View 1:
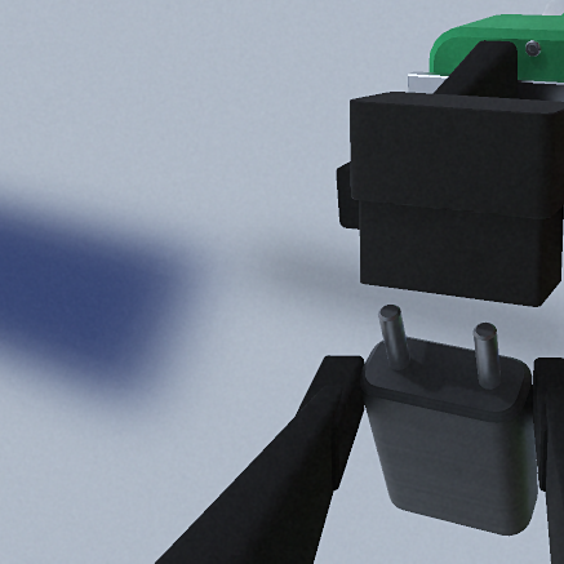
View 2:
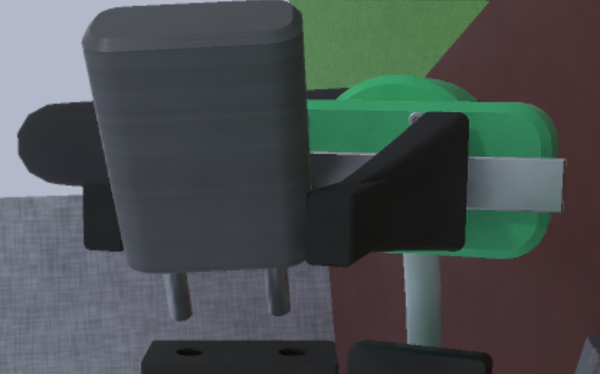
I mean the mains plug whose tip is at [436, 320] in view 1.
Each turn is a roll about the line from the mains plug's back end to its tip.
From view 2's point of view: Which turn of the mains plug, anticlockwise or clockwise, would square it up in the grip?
Clockwise
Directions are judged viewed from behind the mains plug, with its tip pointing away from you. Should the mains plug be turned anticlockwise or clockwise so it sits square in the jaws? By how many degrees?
Clockwise, 17°
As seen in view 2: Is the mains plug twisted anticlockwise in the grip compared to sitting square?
Yes
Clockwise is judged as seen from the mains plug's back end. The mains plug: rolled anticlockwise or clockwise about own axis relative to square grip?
Anticlockwise
